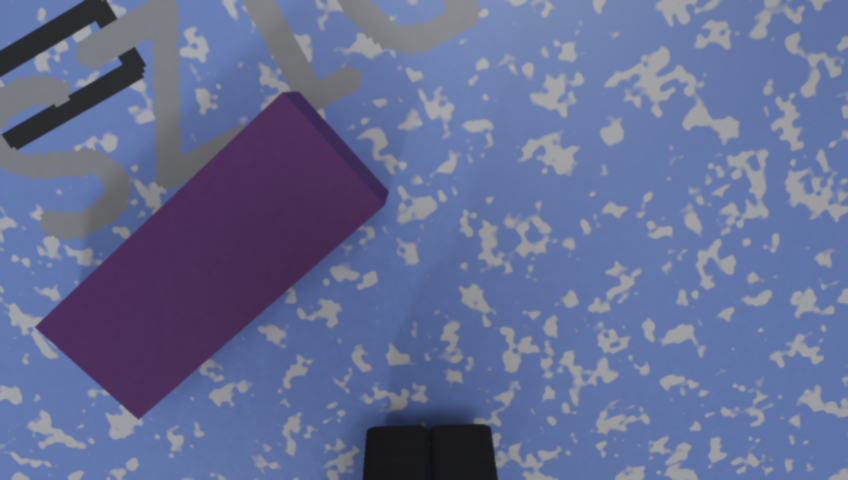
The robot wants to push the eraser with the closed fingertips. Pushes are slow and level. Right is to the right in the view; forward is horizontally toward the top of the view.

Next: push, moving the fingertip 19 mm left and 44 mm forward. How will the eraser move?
It slides, and turns counterclockwise by about 35° (seen from above).
